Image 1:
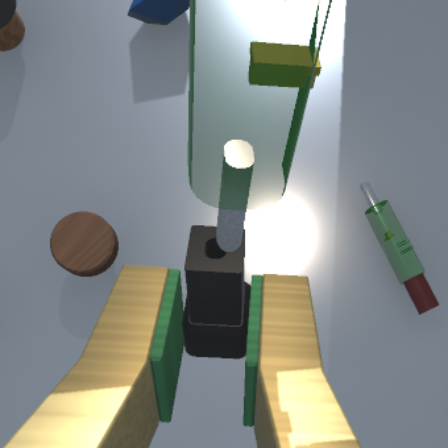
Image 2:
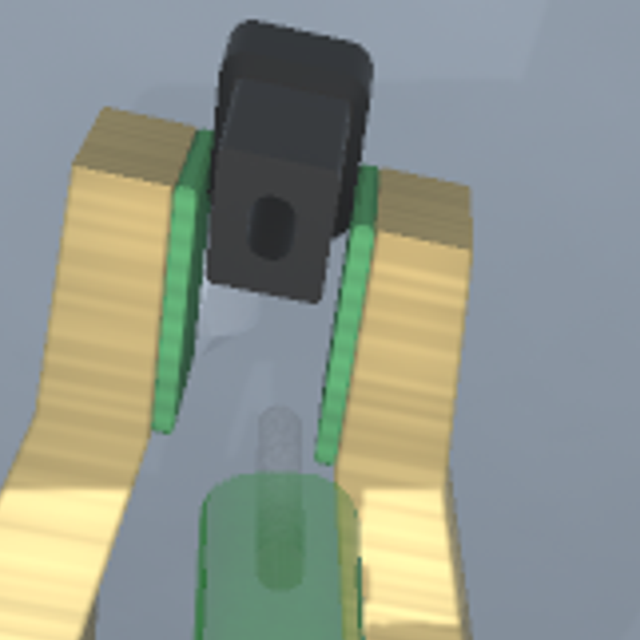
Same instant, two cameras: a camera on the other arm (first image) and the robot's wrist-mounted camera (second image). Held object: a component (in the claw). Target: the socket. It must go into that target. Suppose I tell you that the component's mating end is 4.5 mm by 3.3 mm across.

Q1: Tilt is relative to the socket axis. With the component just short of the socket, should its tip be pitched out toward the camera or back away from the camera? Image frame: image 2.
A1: Back away from the camera
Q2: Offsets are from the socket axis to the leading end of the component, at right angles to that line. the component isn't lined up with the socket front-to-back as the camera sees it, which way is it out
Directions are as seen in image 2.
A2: back, away from the camera
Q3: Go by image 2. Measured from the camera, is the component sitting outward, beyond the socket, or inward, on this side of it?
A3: Outward
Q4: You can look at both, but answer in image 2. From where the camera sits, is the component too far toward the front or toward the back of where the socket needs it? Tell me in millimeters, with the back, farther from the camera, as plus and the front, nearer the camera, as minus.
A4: +9.6 mm
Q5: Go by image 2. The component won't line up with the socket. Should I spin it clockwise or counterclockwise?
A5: Spin it 9° clockwise.
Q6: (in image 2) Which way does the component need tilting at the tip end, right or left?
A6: Right
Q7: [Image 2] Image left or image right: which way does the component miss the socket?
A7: Image right
